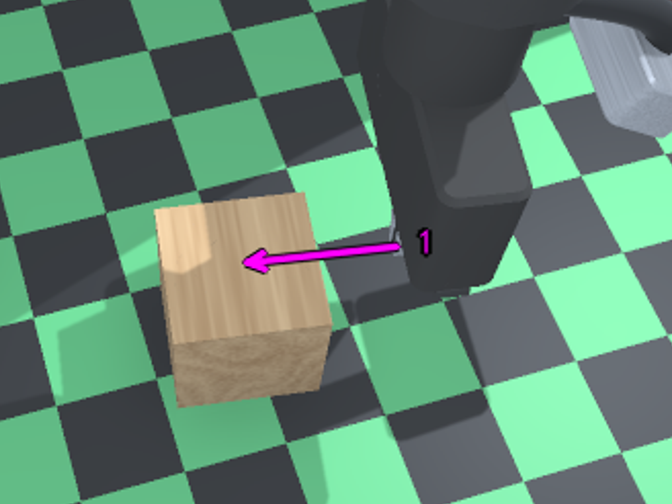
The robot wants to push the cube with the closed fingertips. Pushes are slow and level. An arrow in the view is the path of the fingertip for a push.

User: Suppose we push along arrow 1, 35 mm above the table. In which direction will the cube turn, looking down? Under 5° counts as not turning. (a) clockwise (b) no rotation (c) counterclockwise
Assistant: c
